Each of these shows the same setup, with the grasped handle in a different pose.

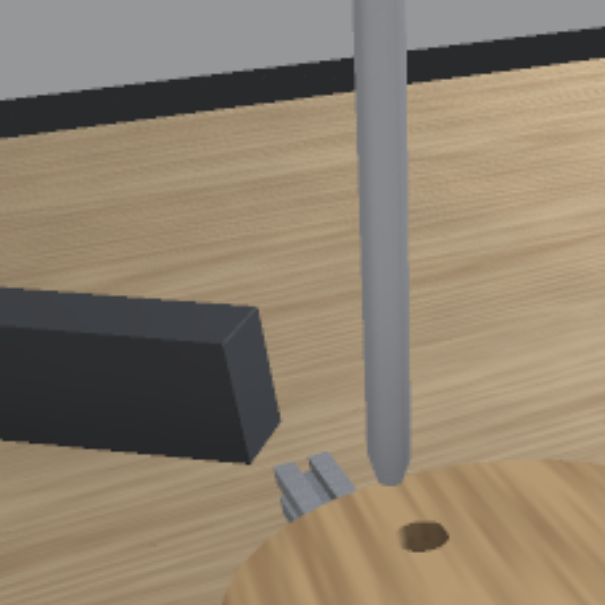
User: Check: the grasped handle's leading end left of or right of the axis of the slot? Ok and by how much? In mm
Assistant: left, 4 mm

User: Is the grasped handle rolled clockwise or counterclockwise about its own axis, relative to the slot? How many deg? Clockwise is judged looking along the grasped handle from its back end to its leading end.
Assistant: clockwise, 1.6°

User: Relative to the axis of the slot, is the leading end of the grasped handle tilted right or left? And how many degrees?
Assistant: left, 7.6°

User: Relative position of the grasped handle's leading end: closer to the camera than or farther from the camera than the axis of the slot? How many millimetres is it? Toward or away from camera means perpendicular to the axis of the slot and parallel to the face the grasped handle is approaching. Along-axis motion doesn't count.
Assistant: farther, 3 mm

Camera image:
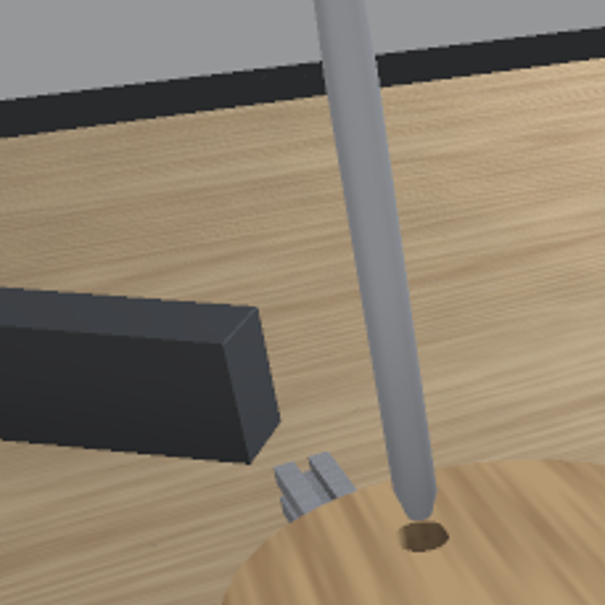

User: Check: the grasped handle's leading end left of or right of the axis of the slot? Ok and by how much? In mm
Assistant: 0 mm

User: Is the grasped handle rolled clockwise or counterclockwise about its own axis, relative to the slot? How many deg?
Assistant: 0.0°

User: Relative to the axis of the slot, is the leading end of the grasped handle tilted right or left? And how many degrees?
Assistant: 0.0°

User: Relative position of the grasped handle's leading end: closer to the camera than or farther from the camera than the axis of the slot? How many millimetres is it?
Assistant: 0 mm

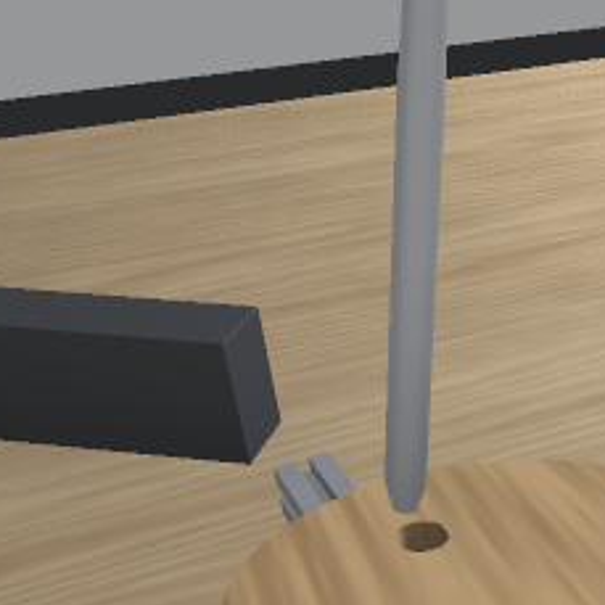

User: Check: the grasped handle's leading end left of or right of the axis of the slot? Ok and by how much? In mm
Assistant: left, 2 mm

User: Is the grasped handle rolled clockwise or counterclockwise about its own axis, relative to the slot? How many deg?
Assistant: clockwise, 0.8°

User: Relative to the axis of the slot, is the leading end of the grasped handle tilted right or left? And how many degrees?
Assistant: left, 10.6°

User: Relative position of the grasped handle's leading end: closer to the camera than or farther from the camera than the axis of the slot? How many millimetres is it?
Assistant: farther, 10 mm

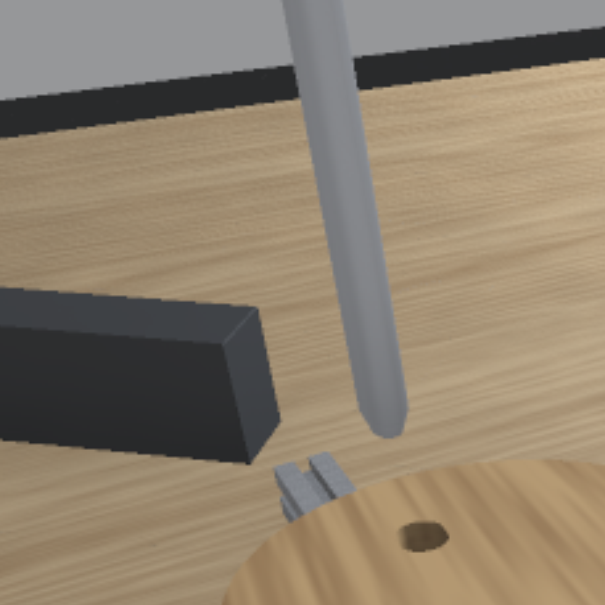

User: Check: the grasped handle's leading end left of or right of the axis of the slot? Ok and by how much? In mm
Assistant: left, 3 mm

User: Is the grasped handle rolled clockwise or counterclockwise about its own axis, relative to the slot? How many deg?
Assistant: counterclockwise, 22.3°

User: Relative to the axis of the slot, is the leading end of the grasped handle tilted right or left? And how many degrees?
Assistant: right, 0.6°

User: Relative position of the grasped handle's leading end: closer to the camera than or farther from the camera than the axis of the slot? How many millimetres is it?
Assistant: farther, 9 mm
